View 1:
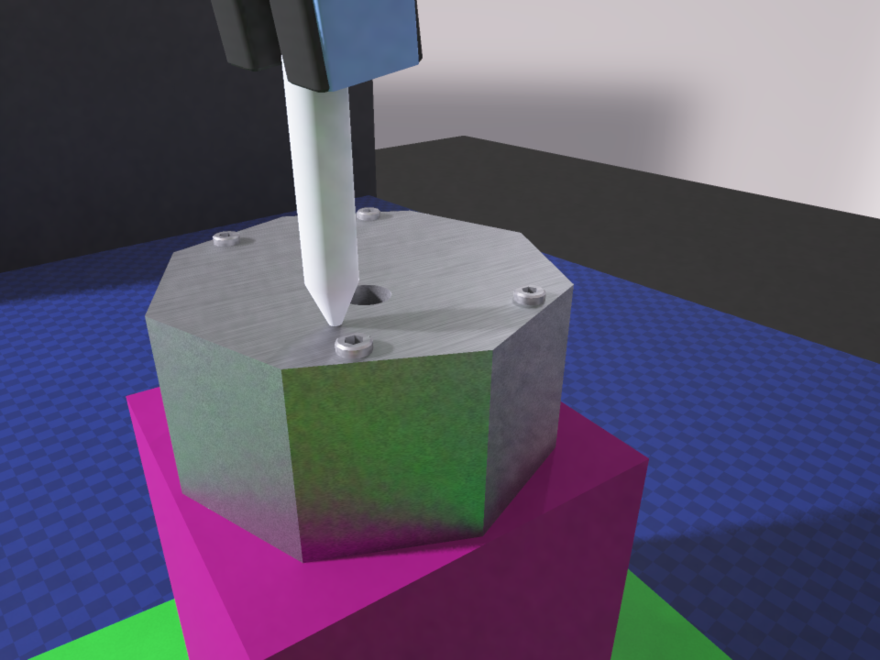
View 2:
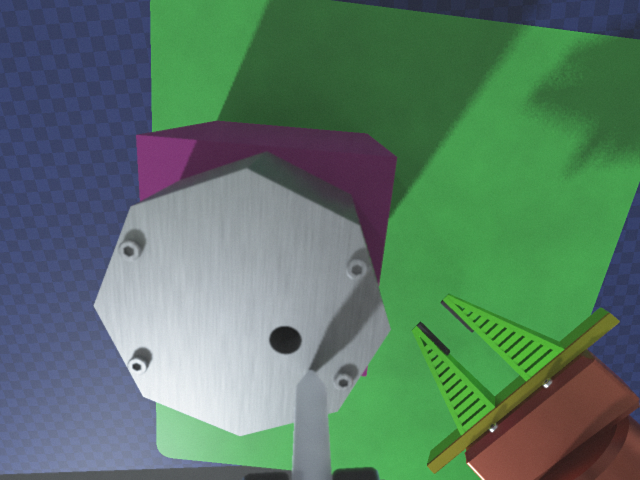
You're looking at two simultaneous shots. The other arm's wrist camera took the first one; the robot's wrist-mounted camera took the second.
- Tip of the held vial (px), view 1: (335, 323)
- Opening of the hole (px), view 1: (365, 294)
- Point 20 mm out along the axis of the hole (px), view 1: (361, 197)
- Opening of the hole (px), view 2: (285, 340)
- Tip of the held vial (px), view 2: (310, 372)
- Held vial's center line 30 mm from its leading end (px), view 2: (311, 445)
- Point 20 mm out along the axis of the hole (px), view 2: (278, 379)
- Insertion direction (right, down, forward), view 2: [0.02, -0.33, 0.94]
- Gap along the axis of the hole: 0.02 cm
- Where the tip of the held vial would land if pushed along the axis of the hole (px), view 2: (310, 372)
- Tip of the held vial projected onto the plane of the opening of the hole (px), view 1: (335, 324)
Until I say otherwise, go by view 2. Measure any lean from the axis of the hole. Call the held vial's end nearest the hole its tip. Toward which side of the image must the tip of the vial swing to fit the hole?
Right
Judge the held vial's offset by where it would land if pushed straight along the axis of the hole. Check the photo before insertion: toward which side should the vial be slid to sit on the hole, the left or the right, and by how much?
The left, 9.2 mm
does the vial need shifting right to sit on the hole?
no
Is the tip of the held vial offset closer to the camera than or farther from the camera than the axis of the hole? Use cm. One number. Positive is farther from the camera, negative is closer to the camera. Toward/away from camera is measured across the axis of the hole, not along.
1.10
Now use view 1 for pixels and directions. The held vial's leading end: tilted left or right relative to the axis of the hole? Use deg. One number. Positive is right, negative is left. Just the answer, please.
1
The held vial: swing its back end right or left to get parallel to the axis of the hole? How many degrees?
Right, 1°
